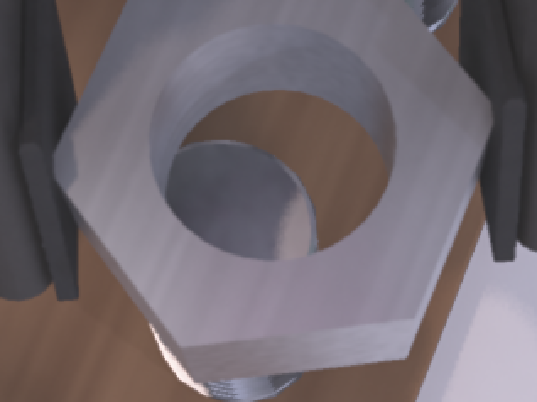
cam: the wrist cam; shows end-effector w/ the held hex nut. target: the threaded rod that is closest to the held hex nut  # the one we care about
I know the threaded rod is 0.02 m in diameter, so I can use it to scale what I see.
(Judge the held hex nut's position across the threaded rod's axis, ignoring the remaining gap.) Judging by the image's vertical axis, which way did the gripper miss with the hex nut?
Down
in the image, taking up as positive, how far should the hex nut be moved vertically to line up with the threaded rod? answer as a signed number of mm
+1.0 mm
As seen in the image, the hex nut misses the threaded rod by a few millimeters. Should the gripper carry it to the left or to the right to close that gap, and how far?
To the left, 6.2 mm
